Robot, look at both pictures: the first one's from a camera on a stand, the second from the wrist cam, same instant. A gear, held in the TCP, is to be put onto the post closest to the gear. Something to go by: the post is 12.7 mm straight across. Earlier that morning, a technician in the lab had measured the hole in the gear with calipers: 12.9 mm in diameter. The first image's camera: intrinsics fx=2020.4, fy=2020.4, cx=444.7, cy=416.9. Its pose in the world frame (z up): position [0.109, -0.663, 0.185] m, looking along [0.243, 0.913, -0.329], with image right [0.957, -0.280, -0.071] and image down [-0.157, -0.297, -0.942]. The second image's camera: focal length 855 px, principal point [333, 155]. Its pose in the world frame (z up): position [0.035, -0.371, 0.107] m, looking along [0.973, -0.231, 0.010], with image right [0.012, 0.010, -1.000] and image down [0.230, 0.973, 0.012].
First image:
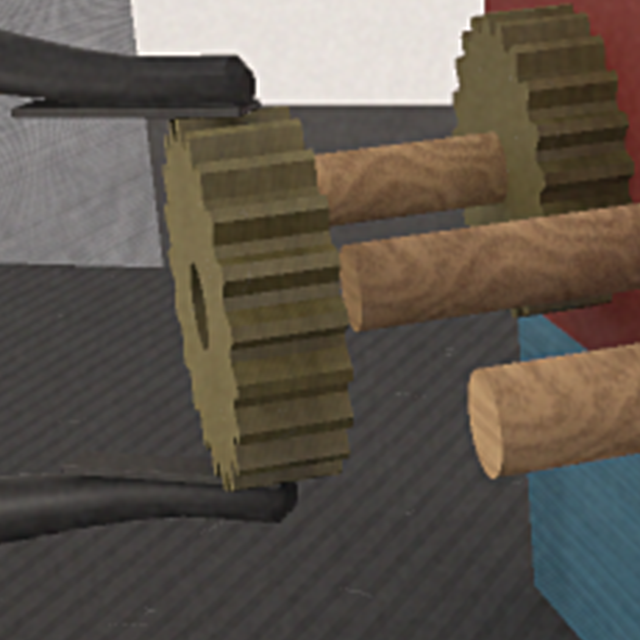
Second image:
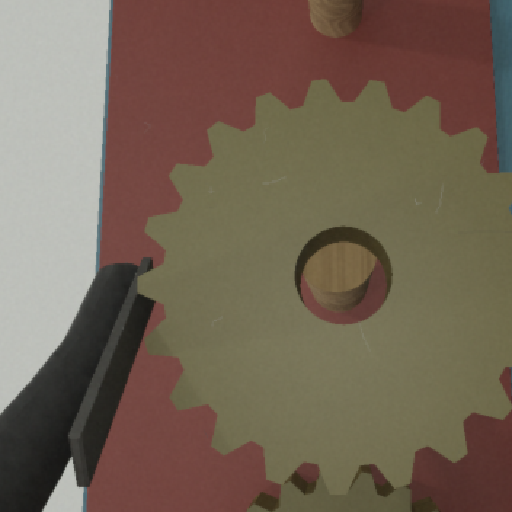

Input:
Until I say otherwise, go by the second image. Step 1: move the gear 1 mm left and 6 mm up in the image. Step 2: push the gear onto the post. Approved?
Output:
Yes. It's already straight, so go ahead.

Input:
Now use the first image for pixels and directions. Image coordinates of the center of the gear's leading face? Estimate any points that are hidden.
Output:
[306, 291]

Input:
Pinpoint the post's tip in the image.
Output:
[350, 288]

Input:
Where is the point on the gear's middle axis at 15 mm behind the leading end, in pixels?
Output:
[205, 306]

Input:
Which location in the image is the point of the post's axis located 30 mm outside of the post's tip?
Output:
[143, 319]

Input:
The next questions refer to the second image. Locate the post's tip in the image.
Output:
[336, 251]

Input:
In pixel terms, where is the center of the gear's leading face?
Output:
[343, 285]

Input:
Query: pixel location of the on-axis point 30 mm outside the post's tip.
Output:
[334, 222]

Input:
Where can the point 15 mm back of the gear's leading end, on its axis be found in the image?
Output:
[343, 275]

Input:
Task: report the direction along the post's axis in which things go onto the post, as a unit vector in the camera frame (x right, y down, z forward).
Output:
[0.01, 0.23, 0.97]

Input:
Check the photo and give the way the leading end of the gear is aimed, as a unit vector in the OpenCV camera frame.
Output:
[0.01, 0.23, 0.97]

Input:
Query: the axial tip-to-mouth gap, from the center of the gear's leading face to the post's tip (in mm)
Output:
5 mm

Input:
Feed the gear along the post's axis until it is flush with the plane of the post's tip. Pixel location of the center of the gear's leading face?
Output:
[343, 287]

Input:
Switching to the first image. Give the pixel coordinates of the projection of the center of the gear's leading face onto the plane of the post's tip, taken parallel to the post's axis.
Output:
[341, 286]
